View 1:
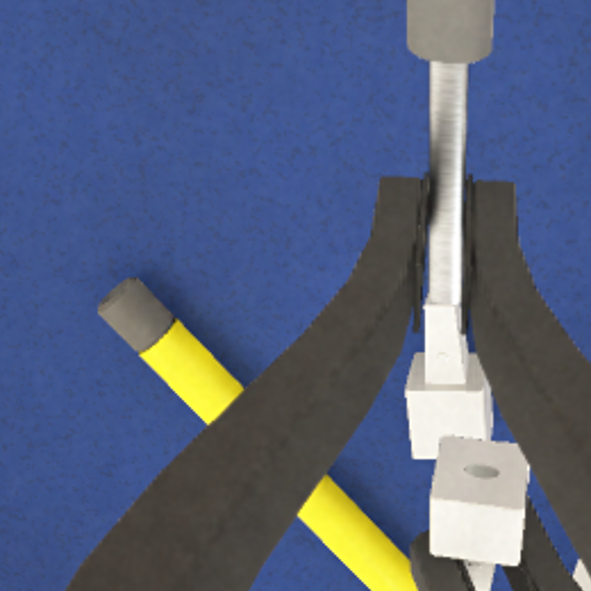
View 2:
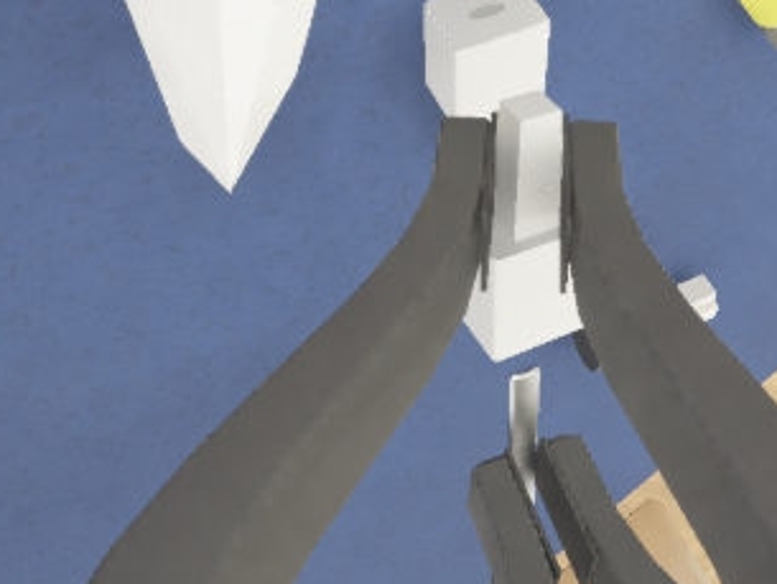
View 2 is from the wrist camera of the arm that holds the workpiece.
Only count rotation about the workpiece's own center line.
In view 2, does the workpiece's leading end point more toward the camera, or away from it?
away
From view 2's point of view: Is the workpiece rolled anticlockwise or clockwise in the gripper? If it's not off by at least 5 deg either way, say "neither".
anticlockwise
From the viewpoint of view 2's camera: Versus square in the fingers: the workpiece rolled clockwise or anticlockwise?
anticlockwise
